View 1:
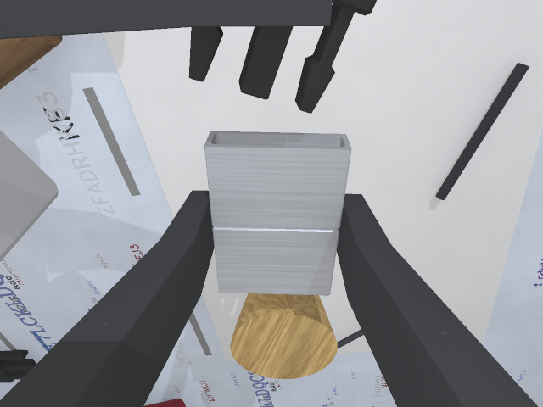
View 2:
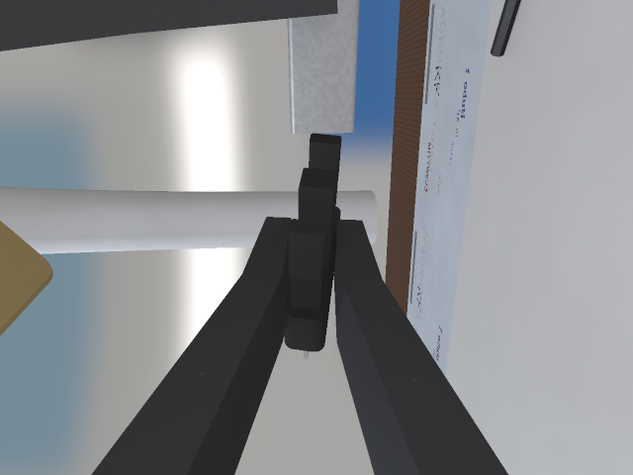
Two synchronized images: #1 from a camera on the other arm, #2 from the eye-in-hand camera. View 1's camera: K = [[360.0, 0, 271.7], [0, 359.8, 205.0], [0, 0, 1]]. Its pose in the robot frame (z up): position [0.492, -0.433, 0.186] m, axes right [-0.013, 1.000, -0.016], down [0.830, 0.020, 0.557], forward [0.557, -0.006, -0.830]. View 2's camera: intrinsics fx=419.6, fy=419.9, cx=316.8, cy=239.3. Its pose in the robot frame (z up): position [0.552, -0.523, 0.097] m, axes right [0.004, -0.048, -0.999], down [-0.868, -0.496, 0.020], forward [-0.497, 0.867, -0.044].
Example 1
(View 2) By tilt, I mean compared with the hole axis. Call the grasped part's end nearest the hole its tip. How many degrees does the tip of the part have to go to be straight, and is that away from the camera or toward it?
18°, away from the camera
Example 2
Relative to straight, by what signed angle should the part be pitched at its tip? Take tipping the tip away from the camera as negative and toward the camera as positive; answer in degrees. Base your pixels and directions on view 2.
-18°
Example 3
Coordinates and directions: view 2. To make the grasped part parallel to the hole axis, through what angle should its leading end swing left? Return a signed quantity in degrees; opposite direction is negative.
2
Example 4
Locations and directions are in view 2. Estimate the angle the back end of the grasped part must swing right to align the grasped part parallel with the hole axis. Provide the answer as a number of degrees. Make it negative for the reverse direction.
2
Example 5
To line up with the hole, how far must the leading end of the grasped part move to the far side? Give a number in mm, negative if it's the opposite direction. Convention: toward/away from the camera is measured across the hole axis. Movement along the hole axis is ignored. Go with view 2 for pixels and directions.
6.9
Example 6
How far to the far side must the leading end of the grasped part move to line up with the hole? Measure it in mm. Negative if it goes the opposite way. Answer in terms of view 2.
6.9
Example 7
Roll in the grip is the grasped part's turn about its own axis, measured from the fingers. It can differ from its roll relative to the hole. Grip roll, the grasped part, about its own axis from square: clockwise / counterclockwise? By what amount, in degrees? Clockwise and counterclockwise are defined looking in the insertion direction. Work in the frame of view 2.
6° counterclockwise
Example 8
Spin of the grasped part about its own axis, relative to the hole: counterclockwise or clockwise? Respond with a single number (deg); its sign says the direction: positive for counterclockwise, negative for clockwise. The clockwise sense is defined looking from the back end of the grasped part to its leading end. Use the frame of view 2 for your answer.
10
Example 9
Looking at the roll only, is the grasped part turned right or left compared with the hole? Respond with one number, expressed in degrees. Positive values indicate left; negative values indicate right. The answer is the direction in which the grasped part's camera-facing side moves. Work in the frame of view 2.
10
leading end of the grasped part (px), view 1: (252, 91)
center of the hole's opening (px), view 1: (277, 139)
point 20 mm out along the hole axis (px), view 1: (279, 64)
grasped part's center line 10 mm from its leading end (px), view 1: (264, 53)
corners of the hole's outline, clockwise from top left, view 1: (214, 133), (341, 135), (345, 147), (210, 144)
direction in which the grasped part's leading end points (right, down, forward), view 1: [-0.33, 0.77, 0.54]
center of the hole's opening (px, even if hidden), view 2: (316, 107)
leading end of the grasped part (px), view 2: (318, 178)
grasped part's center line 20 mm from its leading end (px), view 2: (315, 240)
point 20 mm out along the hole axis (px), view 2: (316, 194)
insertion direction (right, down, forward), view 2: [0.00, -0.87, -0.50]
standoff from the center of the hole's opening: 13.2 mm
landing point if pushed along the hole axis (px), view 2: (318, 115)
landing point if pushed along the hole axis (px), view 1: (253, 139)
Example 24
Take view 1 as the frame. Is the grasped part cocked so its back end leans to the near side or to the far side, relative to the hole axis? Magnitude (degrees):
1° to the near side
